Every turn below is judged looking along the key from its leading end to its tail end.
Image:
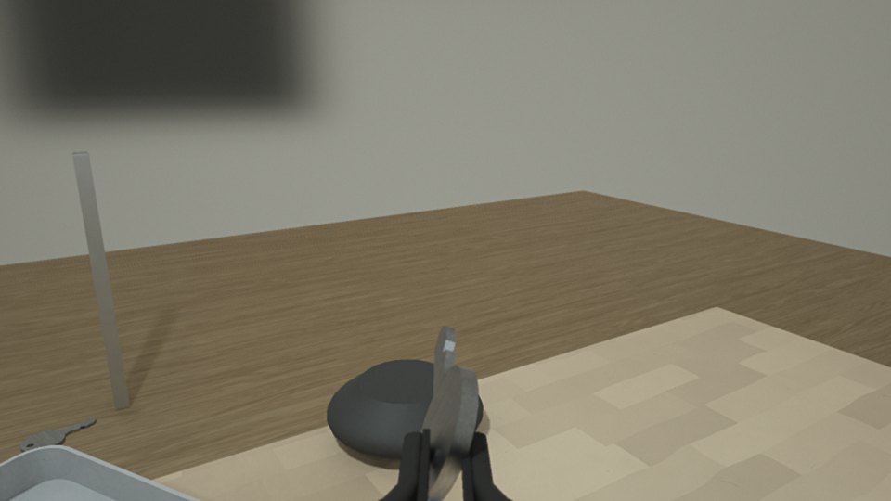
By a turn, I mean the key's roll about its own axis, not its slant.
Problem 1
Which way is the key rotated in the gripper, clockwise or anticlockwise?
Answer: Anticlockwise
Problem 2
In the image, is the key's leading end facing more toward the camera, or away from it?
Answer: Away
